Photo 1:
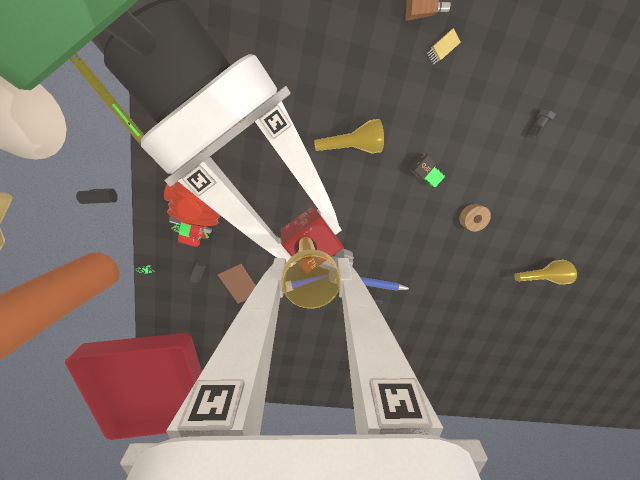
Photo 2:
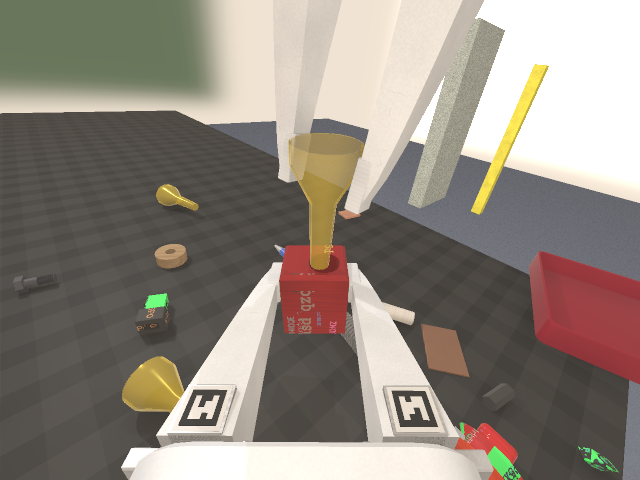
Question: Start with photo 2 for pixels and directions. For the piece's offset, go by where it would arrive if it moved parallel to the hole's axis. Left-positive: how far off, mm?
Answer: 3.2 mm
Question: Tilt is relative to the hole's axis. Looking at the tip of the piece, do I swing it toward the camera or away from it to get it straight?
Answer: Toward
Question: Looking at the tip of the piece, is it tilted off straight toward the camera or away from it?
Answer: Away
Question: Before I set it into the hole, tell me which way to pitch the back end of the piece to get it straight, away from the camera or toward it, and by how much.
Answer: Away from the camera by 2°
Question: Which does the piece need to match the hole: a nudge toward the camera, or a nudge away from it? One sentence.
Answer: It needs a nudge away from the camera.
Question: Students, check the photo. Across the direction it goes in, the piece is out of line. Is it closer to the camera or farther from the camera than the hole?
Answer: Closer
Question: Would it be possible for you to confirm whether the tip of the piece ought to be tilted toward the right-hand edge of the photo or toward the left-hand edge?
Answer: It ought to be tilted toward the right-hand edge.
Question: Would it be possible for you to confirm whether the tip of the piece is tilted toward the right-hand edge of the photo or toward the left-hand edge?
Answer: It is tilted toward the left-hand edge.
